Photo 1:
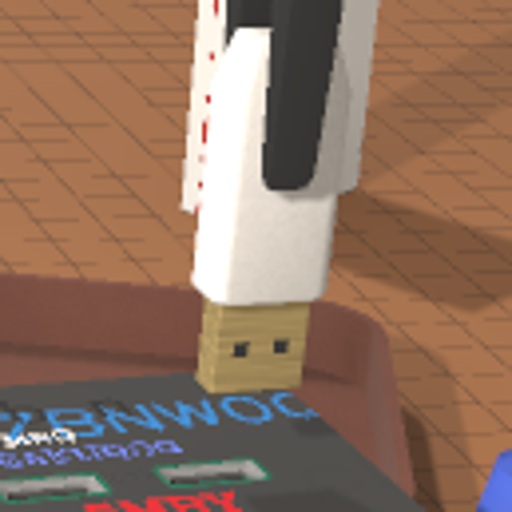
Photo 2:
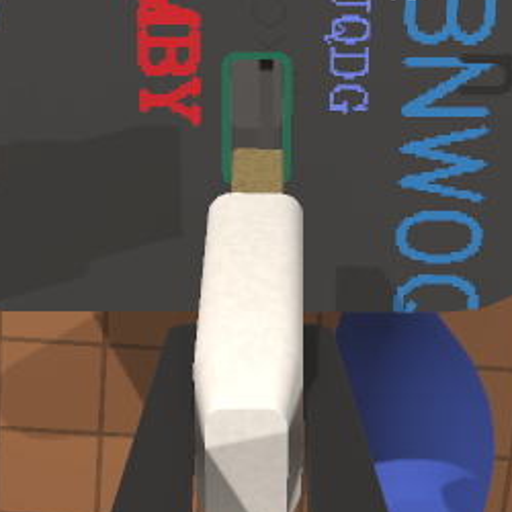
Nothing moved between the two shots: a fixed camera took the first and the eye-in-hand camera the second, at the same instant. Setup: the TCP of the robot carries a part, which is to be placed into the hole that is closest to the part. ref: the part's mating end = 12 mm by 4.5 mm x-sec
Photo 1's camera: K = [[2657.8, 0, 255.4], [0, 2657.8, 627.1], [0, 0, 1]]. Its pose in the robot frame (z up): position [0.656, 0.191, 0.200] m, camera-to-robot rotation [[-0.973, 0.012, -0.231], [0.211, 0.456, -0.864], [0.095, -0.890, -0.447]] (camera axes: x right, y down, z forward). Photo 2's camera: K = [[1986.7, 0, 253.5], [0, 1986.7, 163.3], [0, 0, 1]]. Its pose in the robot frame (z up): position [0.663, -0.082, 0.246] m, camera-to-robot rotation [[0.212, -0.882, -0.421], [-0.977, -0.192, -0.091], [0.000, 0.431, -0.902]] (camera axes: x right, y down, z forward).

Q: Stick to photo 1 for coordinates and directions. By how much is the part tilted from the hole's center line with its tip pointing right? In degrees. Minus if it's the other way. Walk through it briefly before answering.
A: Tip at (248, 384)
20 mm back along its center line: (266, 227)
If it were straight, that would be at (264, 226)
The difference has a component of 2.0 px right
At about 8.53 px/mm, that's 2.0 / 8.53 = 0.2 mm
Its back end leans asin(0.2 / 20) = 1° that way, so its tip points left
Answer: -1
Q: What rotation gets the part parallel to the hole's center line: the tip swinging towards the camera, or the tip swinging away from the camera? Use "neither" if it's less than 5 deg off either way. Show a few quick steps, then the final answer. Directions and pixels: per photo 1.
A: Tip at (248, 384)
20 mm back along its center line: (266, 227)
If it were straight, that would be at (264, 226)
The difference has a component of 1.1 px towards the camera
At about 2.66 px/mm, that's 1.1 / 2.66 = 0.4 mm
Its back end leans asin(0.4 / 20) = 1° that way, so its tip points away from the camera
Answer: neither
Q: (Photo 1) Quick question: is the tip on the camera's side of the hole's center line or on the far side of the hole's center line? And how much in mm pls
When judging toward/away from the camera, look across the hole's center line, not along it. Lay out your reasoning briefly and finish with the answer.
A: Photo 1: tip at (248, 384), hole at (212, 473)
Photo 2: tip at (258, 206), hole at (256, 119)
Let g be the gap along the axis, d the offset away from photo 1's camera, and s the offset to the right in photo 1
s ≈ 3.3 mm
In photo 1 it looks 11.0 mm out along the axis: 0.92 g + 0.4 d = 11.0
In photo 2 it looks 0.2 mm across the axis (right is positive): 0.9 d - 0.44 s = 0.2
Solving: g = 11.2 mm, d = 1.8 mm
Answer: far side, 1.8 mm
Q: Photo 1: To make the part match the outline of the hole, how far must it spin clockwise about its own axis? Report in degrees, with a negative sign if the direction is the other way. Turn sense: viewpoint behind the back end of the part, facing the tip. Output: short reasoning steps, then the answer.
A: Across its tip, its midline runs from (202, 388) to (293, 381)
Matched to the hole, that would run from (202, 388) to (293, 381)
So it's rolled about 0°
Answer: 0
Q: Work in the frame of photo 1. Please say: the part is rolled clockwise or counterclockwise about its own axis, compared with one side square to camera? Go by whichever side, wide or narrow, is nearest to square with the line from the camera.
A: counterclockwise
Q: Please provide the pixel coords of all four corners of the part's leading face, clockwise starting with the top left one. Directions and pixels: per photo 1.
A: (195, 381), (285, 374), (300, 388), (210, 395)
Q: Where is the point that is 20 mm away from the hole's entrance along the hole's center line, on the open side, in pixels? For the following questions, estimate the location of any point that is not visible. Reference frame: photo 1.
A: (227, 318)
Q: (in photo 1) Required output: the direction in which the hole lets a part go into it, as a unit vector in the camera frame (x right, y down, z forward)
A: [-0.10, 0.89, 0.45]
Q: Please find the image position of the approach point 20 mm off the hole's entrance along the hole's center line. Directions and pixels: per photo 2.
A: (257, 214)
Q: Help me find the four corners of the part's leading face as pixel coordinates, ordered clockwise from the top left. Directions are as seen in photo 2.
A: (234, 147), (283, 148), (282, 264), (234, 263)
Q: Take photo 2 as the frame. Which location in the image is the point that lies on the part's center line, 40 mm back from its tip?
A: (247, 451)
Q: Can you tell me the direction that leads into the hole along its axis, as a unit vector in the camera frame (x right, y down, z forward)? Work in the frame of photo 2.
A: [0.00, -0.43, 0.90]
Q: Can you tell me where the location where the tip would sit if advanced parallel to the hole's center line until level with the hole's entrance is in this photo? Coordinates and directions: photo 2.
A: (258, 154)
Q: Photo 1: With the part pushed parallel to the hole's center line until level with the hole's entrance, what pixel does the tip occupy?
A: (239, 470)
